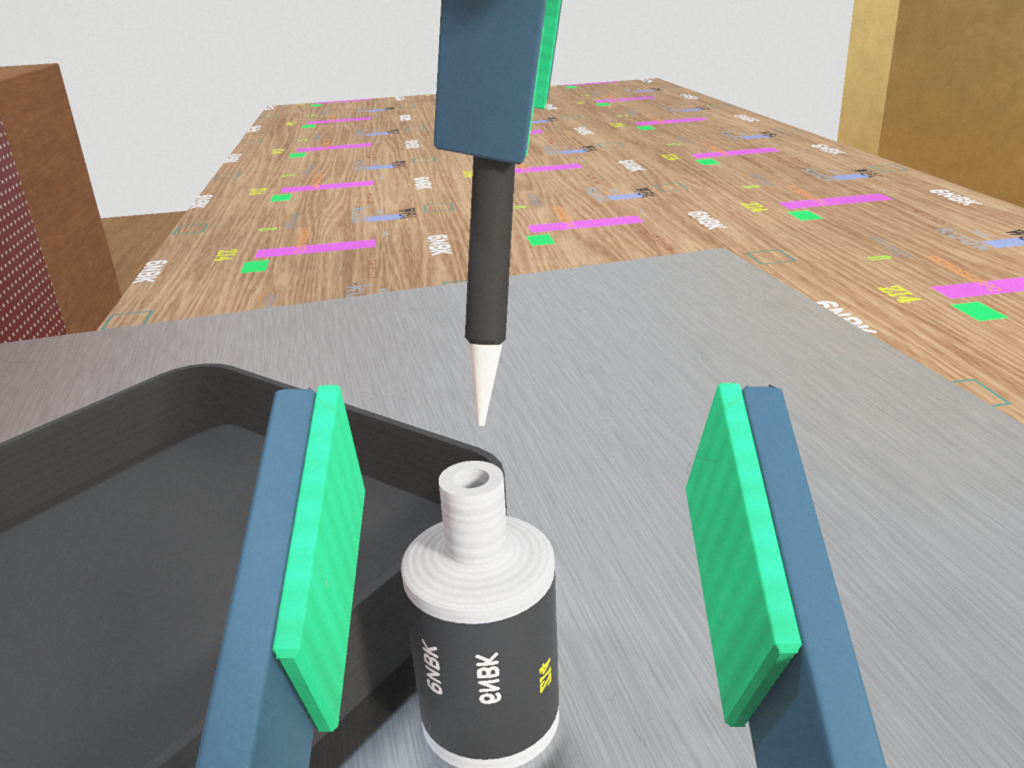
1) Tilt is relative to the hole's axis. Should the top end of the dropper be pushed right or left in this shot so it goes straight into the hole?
Left.
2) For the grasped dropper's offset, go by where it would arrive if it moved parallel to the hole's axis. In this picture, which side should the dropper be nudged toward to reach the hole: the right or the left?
It should be nudged toward the left.
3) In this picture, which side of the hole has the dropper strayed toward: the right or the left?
It has strayed toward the right.
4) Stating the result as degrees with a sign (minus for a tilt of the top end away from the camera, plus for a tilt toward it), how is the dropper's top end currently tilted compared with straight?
-18°
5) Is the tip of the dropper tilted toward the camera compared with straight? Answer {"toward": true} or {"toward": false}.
{"toward": true}
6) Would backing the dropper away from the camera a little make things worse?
No
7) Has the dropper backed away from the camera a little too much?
No
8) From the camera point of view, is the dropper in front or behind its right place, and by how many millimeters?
In front, 1 mm
